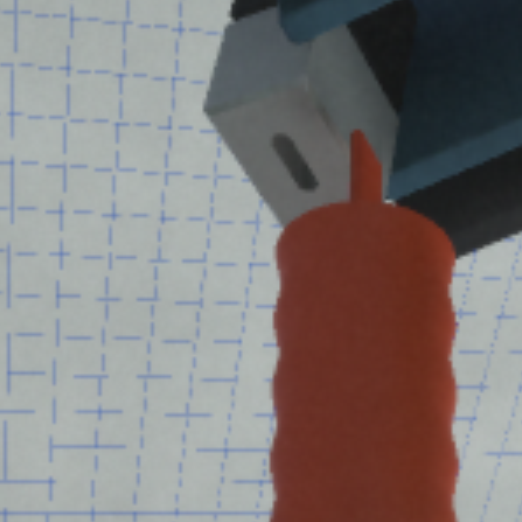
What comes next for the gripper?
Swing the gripped insert's rear end 9 deg left and 10 deg closer to the camera, pivoting on its leading end. Twist it 7 deg counterclockwise, as seen from its rear end. Move the gripped insert 4.6 mm left and 3.1 mm farther from the camera. Then push it straight in.
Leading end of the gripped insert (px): (366, 150)
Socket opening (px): (294, 163)
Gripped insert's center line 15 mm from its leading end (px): (365, 339)

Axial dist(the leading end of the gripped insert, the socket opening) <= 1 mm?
Yes
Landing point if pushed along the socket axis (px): (367, 144)
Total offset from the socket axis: 5.5 mm
